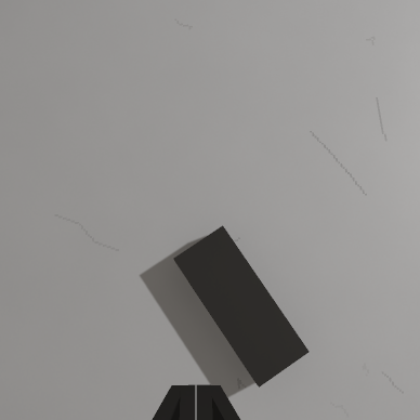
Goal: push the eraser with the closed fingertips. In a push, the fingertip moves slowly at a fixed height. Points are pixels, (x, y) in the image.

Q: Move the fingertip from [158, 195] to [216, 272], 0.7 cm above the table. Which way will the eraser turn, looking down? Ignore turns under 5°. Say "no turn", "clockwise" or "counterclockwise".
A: no turn
